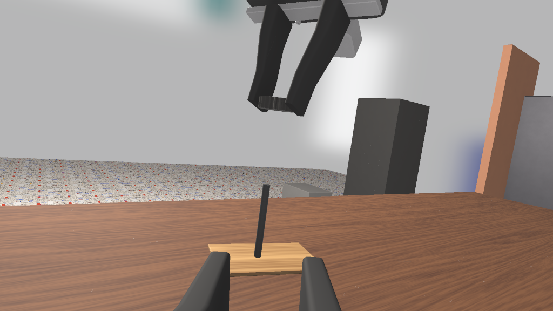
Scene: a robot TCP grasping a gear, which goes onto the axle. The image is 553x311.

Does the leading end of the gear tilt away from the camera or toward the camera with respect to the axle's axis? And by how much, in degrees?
0 deg

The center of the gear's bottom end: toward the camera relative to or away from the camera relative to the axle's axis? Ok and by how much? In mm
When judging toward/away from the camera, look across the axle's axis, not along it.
Can't tell exactly from this view: probably between 6.0 mm toward and 12.0 mm away. A closer look or another angle would help.
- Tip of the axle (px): [266, 184]
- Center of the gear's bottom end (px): [276, 110]
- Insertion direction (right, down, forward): [-0.13, 0.99, 0.10]
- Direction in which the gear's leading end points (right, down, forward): [-0.13, 0.99, 0.10]
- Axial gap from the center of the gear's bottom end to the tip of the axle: 56.3 mm
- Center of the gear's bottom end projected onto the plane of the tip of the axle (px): [266, 184]
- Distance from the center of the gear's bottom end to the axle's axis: 0.0 mm
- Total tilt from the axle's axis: 0 deg
